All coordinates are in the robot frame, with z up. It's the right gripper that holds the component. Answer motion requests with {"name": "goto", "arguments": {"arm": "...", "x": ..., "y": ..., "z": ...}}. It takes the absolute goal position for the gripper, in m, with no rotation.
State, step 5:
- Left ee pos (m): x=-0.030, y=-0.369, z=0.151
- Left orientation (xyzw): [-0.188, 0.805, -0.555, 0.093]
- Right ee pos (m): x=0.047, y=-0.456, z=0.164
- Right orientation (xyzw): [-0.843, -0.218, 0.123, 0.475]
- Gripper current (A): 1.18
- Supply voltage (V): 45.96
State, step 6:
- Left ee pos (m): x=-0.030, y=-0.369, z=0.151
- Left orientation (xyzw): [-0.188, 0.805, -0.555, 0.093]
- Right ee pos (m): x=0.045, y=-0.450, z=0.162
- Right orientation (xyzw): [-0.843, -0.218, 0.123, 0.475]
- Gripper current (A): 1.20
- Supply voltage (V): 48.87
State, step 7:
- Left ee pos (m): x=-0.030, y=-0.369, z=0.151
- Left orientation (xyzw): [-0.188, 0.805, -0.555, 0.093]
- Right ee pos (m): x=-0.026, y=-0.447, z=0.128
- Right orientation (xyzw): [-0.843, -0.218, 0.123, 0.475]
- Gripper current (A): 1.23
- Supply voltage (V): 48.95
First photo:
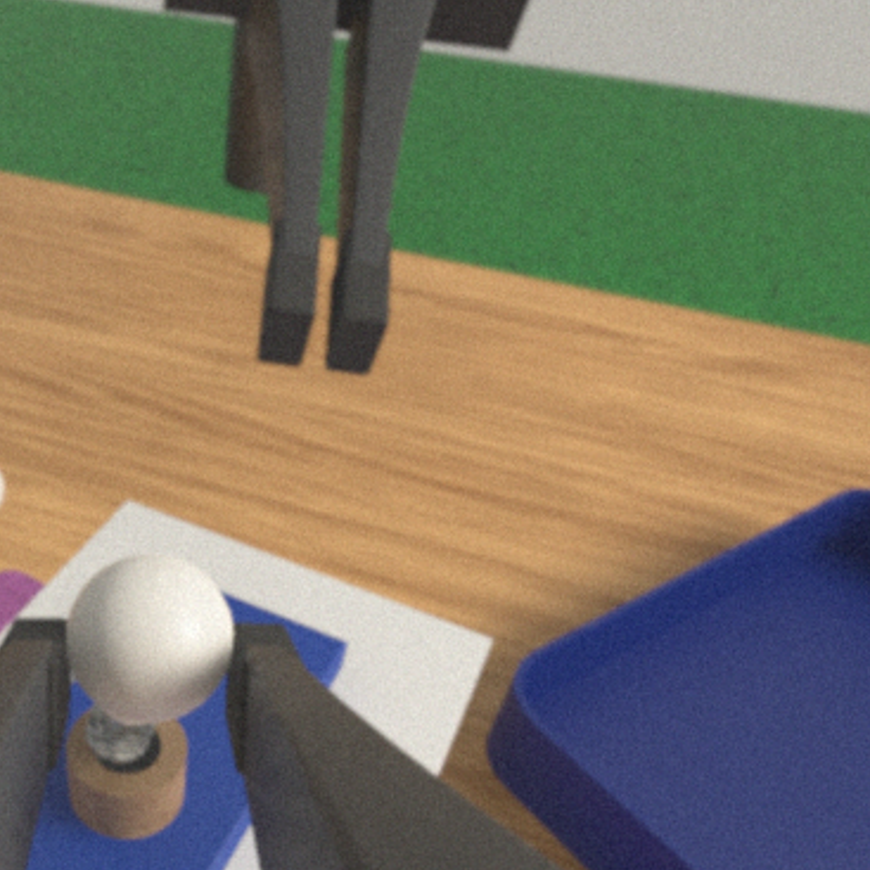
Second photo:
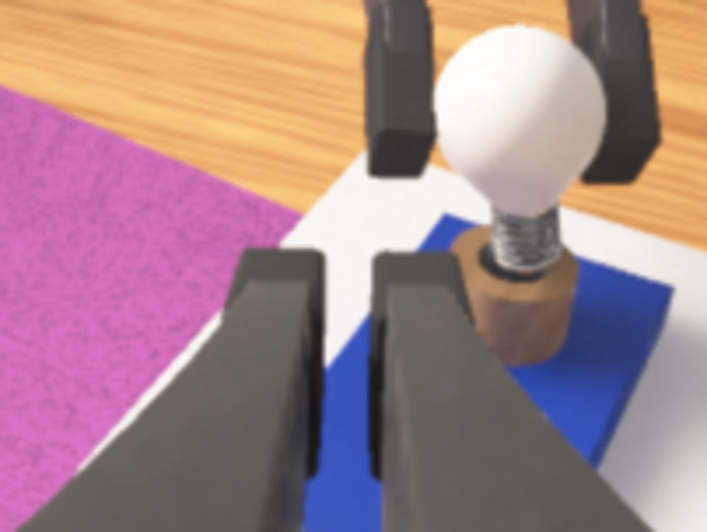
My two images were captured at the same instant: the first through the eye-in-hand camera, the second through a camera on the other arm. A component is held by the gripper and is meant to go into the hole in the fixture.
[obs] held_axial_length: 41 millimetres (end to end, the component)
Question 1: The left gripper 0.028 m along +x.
{"name": "goto", "arguments": {"arm": "left", "x": -0.002, "y": -0.369, "z": 0.151}}
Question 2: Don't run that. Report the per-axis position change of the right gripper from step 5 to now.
x=-0.073, y=0.009, z=-0.036
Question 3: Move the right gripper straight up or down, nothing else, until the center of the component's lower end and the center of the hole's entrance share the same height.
{"name": "goto", "arguments": {"arm": "right", "x": -0.026, "y": -0.447, "z": 0.126}}
